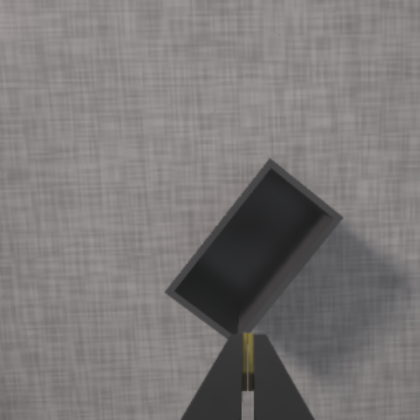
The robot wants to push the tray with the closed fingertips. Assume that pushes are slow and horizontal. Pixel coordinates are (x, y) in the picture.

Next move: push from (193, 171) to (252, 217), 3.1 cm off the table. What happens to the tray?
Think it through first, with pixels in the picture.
In the picture, it goes mostly right.
The center of mass is at (253, 246).
The push's line passes above the center of mass.
Pushing right, above the center of mass, turns it clockwise.
Answer: It slides, and turns clockwise by about 20° (seen from above).
